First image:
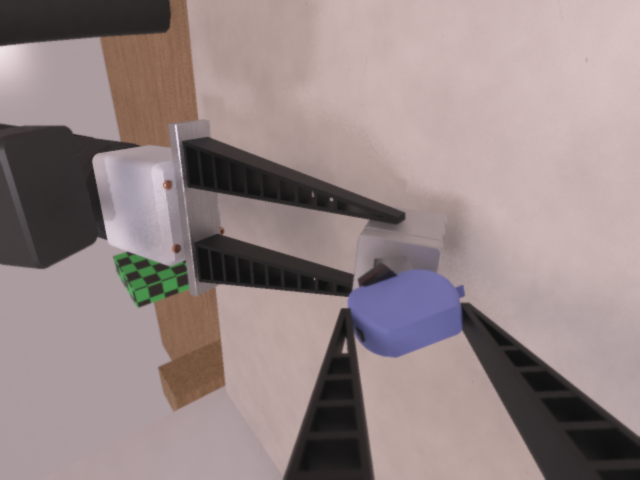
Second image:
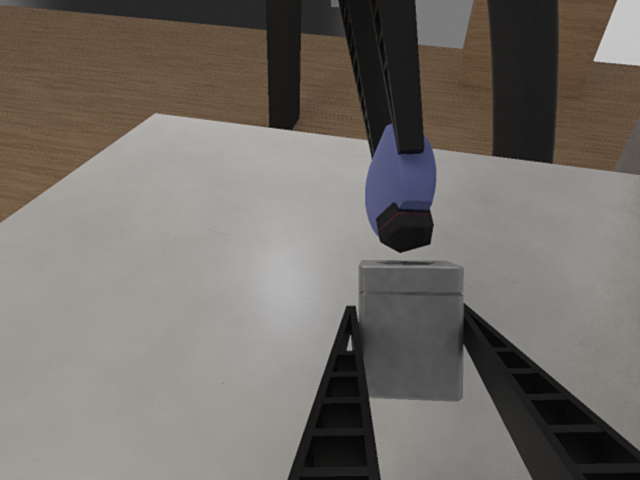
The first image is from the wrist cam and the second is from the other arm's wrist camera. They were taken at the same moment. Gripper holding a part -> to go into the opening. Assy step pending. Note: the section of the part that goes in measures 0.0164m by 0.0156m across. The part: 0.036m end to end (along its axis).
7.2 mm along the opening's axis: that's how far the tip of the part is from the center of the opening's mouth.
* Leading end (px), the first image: [378, 284]
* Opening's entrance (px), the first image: [394, 277]
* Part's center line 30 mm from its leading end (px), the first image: [416, 323]
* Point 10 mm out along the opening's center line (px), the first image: [389, 290]
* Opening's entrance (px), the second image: [406, 263]
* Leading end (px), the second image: [409, 239]
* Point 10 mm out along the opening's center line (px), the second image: [406, 230]
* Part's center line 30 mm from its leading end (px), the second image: [392, 161]
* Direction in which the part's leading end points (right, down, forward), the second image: [0.08, 0.85, -0.52]
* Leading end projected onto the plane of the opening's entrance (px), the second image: [409, 264]
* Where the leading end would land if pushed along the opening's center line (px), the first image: [381, 275]
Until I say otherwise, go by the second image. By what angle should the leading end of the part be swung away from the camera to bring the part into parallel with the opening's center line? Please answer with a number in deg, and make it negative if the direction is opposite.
+31
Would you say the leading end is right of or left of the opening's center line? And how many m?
Right, 0.0007 m
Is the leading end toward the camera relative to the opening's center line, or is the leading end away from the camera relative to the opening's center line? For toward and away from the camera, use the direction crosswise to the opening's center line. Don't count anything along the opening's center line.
Toward
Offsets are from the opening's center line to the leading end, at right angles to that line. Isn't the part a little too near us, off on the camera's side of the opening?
Yes
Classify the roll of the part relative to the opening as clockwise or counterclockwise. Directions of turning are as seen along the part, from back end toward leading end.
Counterclockwise
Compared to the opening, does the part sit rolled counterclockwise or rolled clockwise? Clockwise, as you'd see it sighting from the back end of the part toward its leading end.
Counterclockwise
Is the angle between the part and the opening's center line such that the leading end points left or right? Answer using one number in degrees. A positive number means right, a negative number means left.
+10
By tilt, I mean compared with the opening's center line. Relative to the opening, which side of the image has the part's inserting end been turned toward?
Right
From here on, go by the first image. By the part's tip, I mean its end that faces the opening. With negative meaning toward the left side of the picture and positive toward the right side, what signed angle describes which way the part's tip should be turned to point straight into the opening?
+29°
